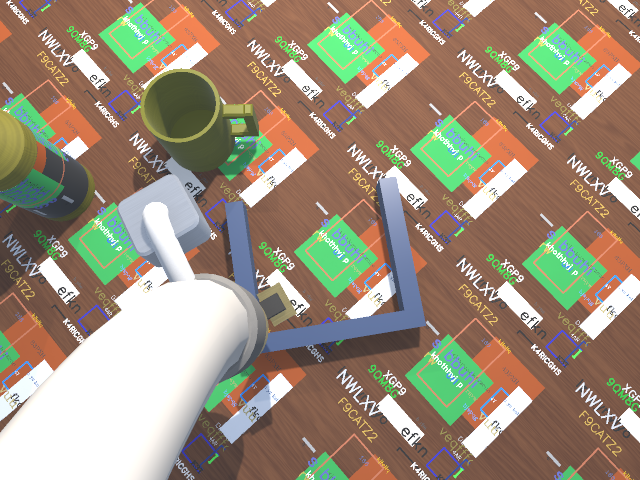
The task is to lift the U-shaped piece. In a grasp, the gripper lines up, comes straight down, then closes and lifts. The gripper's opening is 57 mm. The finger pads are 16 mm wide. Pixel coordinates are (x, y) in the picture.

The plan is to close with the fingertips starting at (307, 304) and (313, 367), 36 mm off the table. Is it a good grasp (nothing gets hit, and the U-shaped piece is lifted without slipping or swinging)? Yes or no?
No
